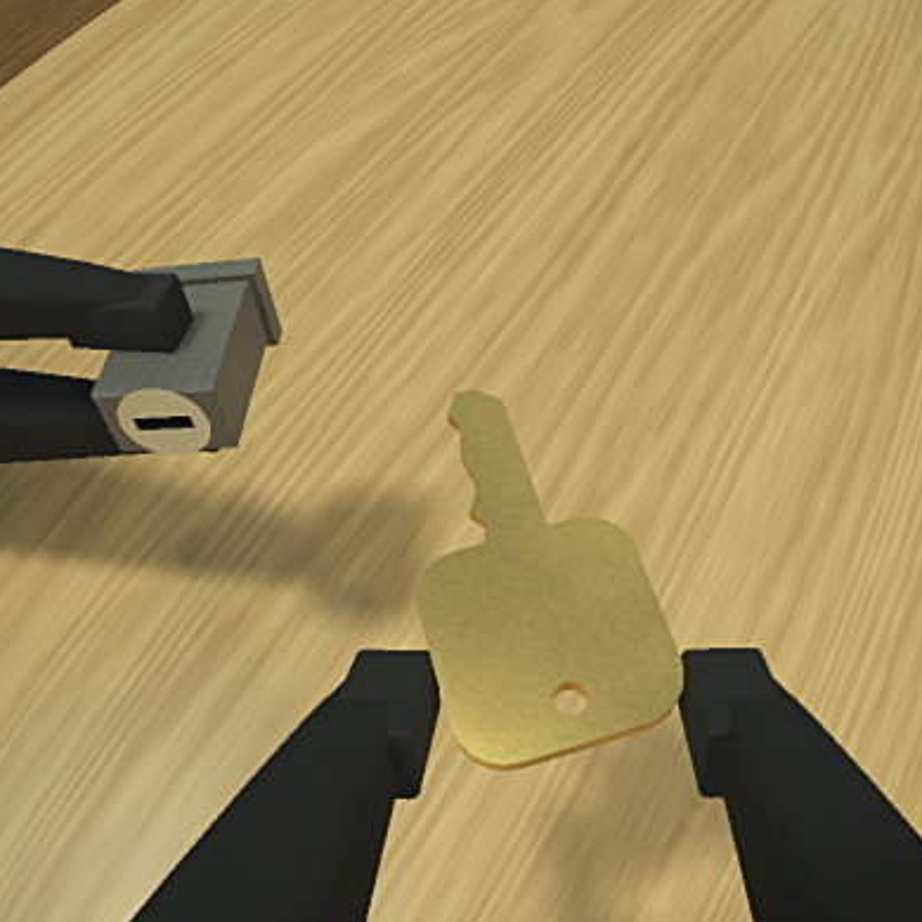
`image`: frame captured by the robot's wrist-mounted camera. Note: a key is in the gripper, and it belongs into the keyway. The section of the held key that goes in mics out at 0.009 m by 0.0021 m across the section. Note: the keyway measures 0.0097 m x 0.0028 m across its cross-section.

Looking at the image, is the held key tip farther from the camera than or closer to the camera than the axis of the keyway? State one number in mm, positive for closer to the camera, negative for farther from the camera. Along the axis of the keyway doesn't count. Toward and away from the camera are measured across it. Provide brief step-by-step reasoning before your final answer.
Tip at (464, 395), keyway at (163, 423)
Gap along the axis ≈ 2.0 mm
Pushed straight in, it lands at (465, 385)
Its miss has a component of 104.1 px closer to the camera
Scale that way ≈ 4.66 px/mm
Offset = 104.1 / 4.66 = 22.3 mm
Answer: 22.3
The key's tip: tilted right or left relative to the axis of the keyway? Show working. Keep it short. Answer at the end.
Tip at (464, 395)
50 mm back along its center line: (583, 742)
If it were straight, that would be at (439, 743)
The difference has a component of 146.3 px right
At about 8.88 px/mm, that's 146.3 / 8.88 = 16.5 mm
Its tail end leans asin(16.5 / 50) = 19° that way, so its tip points left
Answer: left
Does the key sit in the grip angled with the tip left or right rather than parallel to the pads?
left
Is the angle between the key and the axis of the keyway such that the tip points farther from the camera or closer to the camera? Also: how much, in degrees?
closer, 1°
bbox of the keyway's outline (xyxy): [132, 415, 195, 430]
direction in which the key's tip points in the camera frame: [-0.30, -0.82, 0.48]
